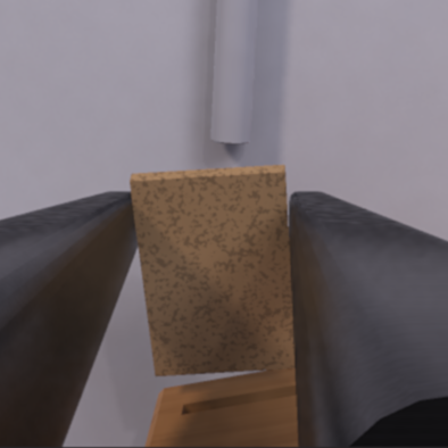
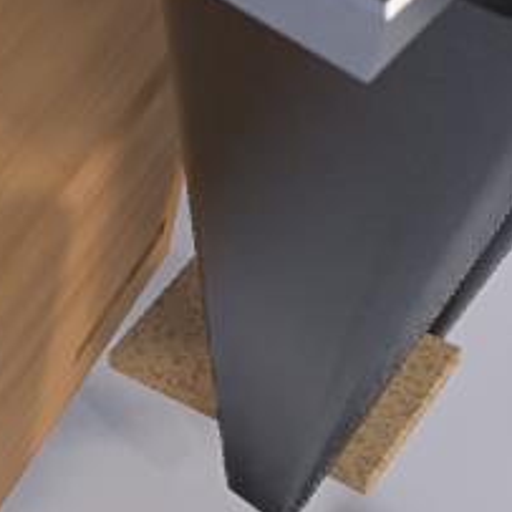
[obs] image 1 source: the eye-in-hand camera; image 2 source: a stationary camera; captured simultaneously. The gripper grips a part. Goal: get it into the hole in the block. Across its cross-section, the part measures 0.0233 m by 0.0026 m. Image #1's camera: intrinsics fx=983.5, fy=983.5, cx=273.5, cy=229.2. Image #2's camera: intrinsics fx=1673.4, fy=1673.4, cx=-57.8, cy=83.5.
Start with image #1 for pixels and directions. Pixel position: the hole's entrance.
(256, 396)

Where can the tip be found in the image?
(225, 368)

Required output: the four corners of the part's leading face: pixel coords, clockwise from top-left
(156, 368), (295, 360), (295, 369), (155, 377)

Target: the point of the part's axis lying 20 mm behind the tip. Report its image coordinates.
(216, 263)

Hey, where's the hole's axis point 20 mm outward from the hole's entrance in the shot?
(233, 281)

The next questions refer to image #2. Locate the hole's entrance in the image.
(121, 290)

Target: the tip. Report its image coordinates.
(159, 301)

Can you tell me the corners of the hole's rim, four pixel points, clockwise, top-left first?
(166, 215), (162, 234), (73, 369), (76, 351)

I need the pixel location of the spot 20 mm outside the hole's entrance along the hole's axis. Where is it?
(266, 363)

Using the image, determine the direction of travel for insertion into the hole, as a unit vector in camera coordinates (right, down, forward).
[-0.85, -0.40, 0.33]

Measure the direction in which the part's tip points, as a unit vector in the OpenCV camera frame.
[-0.77, -0.32, 0.56]

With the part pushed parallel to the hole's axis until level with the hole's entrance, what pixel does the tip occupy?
(133, 288)

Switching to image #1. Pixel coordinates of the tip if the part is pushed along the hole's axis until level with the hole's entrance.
(230, 389)

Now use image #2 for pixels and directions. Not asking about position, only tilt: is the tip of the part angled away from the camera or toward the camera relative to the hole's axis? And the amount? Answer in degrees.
15° away

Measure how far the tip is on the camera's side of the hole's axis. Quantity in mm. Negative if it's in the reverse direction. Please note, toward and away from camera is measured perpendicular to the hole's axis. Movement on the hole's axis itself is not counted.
-6.7

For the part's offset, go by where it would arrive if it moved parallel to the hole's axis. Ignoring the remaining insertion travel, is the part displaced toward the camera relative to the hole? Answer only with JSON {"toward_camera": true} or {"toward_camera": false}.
{"toward_camera": false}

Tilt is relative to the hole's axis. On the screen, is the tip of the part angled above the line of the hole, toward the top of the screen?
No

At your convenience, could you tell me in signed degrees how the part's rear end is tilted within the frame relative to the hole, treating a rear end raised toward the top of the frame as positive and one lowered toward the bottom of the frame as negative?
+2°
